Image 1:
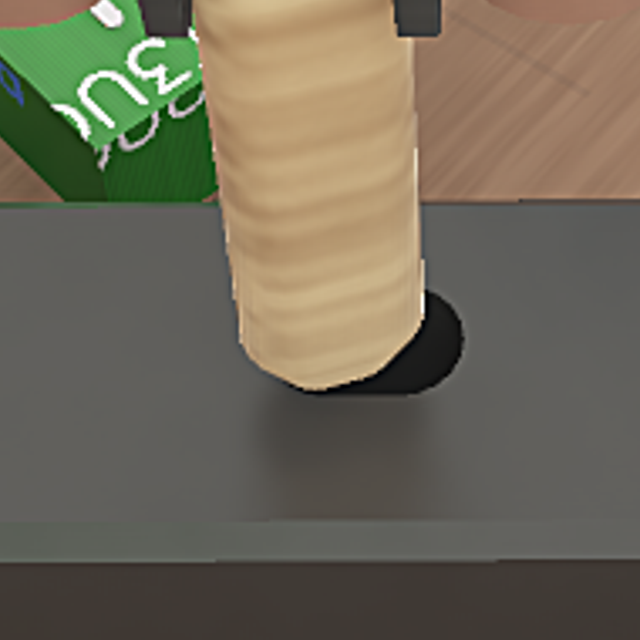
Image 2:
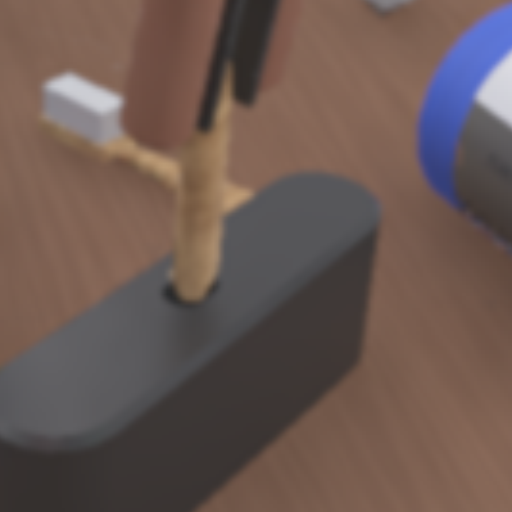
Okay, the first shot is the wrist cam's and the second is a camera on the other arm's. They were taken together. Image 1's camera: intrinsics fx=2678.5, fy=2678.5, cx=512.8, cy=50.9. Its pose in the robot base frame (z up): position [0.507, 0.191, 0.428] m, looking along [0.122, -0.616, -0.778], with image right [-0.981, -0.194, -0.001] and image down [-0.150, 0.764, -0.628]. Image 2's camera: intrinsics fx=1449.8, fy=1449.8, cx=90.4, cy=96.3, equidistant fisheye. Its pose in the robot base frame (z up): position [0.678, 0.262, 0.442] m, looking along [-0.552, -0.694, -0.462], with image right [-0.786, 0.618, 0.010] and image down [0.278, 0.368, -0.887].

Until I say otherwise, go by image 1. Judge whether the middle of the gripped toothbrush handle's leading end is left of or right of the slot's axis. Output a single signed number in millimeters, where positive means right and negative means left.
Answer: -2

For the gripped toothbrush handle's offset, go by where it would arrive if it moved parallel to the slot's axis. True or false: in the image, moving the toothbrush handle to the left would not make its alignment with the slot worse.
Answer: False

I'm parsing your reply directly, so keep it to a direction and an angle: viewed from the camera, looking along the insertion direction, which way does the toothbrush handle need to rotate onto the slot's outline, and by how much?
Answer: clockwise 17°

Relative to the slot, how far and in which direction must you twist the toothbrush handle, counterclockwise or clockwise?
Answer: Twist it 17° clockwise.

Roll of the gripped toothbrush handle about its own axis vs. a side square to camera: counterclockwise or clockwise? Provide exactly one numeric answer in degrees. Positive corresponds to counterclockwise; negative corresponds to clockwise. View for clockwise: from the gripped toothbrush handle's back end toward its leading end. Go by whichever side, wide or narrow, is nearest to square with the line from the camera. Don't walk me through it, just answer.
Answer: +11

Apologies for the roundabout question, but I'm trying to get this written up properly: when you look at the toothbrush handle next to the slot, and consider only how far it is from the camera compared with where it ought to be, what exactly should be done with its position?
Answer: Move it farther from the camera

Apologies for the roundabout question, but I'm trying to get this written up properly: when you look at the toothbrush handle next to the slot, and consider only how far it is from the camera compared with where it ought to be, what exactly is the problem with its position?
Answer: It's too close to the camera

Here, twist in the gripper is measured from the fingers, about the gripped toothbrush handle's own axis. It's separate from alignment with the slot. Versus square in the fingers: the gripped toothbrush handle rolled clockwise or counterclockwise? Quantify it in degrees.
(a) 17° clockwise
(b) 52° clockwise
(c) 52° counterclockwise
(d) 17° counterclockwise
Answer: d

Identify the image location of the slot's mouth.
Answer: x=364, y=339

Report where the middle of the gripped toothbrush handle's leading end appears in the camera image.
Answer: x=335, y=354

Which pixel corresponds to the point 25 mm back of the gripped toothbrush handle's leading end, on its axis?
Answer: x=310, y=95

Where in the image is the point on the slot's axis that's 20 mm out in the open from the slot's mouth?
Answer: x=348, y=135

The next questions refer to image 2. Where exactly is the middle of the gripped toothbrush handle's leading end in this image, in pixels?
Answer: x=193, y=290

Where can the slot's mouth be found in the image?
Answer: x=190, y=288

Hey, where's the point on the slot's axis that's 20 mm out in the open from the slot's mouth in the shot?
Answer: x=195, y=192

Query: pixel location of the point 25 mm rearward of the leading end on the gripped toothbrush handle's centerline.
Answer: x=202, y=167

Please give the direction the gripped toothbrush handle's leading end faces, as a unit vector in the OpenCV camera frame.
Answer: [-0.02, 0.88, 0.47]

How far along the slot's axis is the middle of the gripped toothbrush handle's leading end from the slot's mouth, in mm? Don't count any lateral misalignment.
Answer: 1 mm

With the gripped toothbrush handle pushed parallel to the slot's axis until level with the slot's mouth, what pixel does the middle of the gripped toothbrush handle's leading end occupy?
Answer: x=193, y=296

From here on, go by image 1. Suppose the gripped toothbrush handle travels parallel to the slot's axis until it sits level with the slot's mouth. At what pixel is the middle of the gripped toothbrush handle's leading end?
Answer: x=336, y=366

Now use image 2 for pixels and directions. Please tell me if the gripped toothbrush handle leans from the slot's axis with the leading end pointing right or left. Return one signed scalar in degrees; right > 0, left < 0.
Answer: -1
